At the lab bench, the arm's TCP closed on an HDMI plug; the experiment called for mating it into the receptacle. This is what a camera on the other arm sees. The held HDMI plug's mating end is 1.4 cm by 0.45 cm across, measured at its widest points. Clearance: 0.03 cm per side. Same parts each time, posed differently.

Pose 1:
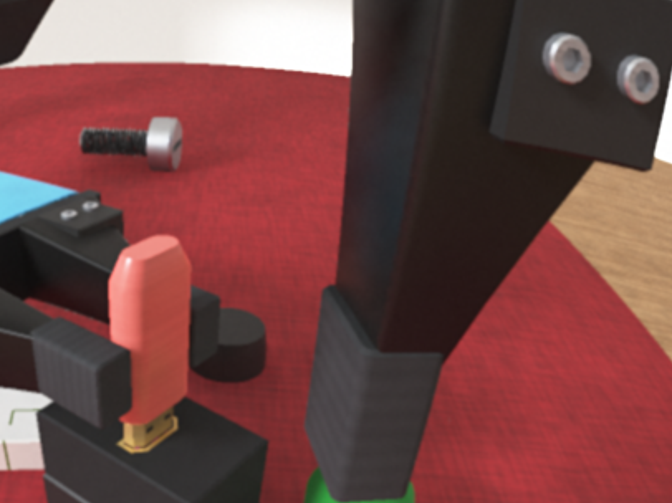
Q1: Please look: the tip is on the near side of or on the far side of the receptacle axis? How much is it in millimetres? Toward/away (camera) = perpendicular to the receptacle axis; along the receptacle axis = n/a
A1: 0.0 mm
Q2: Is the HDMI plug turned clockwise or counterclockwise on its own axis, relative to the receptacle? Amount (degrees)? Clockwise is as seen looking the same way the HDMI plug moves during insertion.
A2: 0°
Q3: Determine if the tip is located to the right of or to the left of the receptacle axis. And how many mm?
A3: 0.0 mm
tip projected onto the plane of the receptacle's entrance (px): (151, 433)

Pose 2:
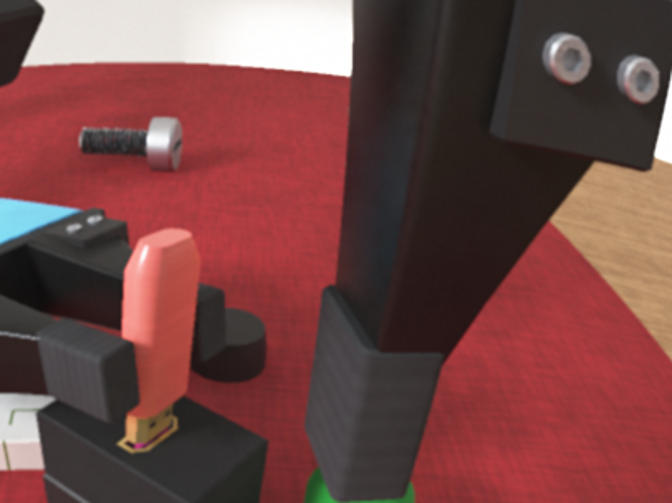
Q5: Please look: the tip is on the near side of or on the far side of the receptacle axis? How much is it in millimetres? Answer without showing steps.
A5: 0.0 mm
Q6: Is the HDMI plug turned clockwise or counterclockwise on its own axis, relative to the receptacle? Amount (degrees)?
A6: counterclockwise, 6°
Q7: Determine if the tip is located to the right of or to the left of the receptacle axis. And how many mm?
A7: left, 0.1 mm
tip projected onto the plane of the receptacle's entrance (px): (151, 433)

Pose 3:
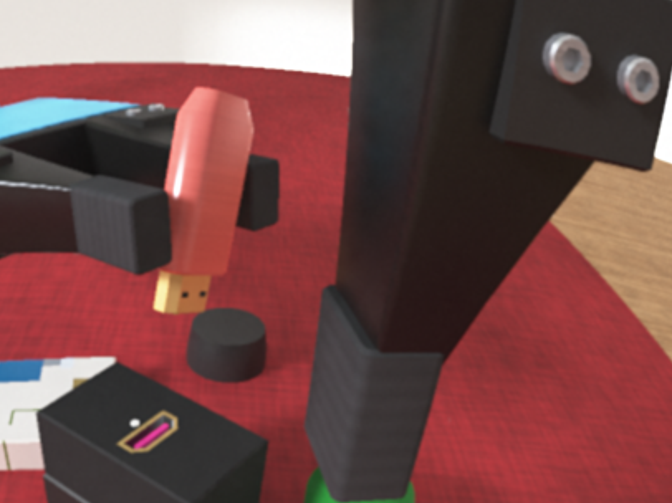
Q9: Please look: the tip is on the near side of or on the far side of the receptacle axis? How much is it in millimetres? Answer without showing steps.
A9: far side, 6.5 mm
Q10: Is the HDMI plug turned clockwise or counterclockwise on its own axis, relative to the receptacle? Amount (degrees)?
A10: clockwise, 2°
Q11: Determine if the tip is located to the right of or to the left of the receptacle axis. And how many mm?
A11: right, 6.7 mm
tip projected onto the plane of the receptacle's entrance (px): (179, 416)

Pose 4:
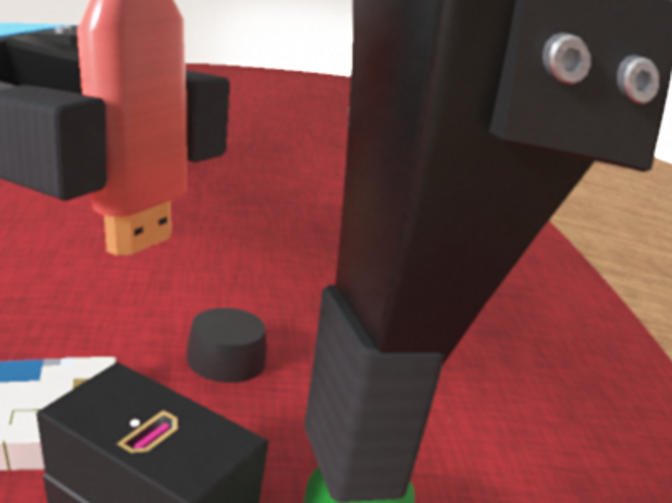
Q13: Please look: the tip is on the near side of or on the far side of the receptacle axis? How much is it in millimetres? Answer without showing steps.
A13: near side, 4.3 mm
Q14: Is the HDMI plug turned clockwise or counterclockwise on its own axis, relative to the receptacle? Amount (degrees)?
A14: clockwise, 4°
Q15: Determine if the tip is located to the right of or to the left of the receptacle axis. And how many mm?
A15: left, 1.4 mm
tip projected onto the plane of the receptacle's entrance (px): (145, 445)

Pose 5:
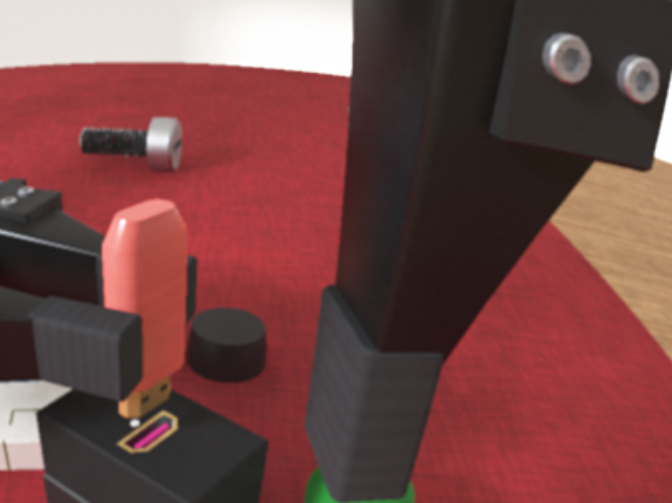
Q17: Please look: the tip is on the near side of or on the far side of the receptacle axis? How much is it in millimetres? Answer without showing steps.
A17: far side, 1.6 mm
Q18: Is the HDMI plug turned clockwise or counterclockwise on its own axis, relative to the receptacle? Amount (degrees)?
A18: clockwise, 2°
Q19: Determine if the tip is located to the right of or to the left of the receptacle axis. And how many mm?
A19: left, 0.9 mm
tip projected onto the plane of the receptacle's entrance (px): (147, 428)

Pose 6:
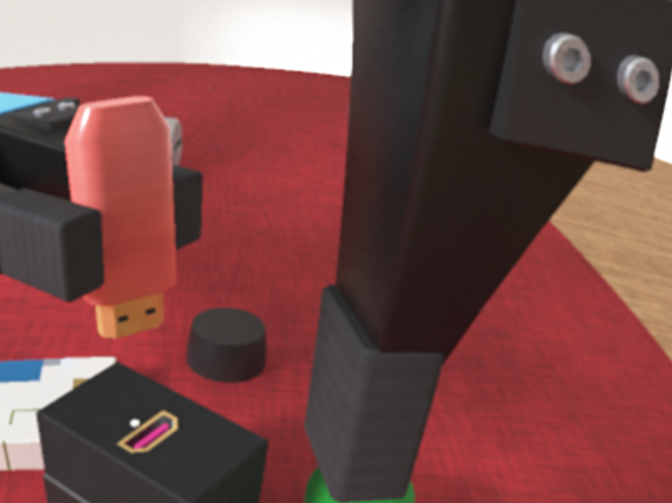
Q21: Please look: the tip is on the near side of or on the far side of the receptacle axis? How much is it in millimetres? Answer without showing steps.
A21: near side, 0.3 mm
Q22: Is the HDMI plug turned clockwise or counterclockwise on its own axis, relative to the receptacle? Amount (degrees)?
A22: clockwise, 22°
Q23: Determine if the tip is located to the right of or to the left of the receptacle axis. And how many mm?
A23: left, 3.7 mm
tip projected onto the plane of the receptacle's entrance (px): (136, 434)

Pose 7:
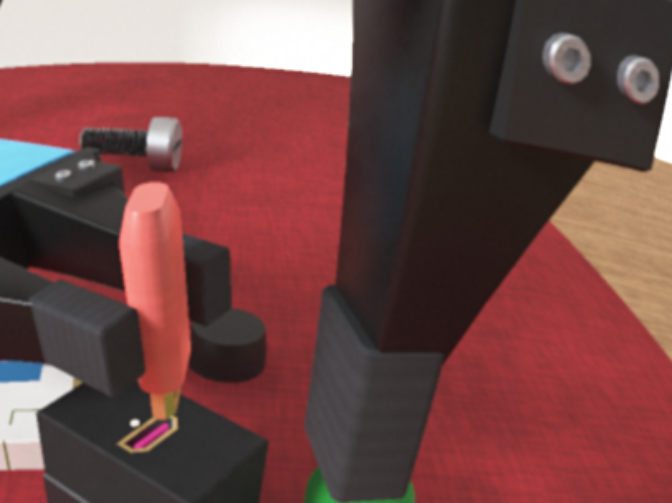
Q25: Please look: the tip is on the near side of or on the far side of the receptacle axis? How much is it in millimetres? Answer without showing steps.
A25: near side, 4.1 mm
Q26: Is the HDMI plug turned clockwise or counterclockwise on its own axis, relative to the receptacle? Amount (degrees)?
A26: counterclockwise, 32°
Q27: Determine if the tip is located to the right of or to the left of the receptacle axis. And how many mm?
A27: right, 3.9 mm
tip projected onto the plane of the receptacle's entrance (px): (168, 444)

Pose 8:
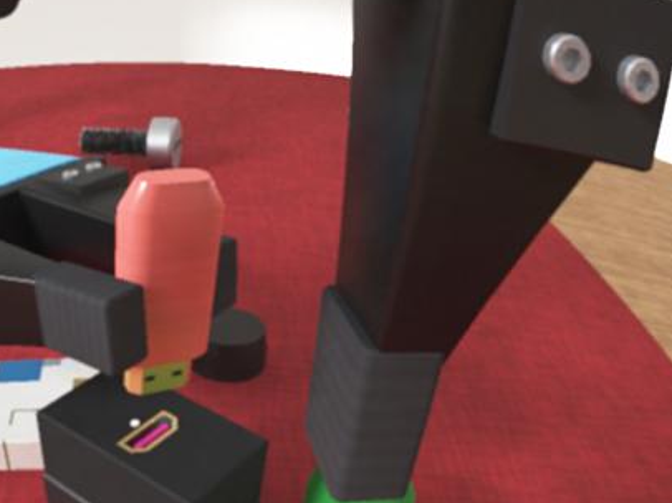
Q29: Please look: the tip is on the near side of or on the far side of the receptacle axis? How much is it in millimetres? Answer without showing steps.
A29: near side, 4.5 mm
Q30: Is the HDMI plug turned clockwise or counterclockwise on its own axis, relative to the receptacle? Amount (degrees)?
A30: clockwise, 27°
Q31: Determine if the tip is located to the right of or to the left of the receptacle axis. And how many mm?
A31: right, 1.6 mm
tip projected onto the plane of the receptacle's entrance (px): (158, 445)
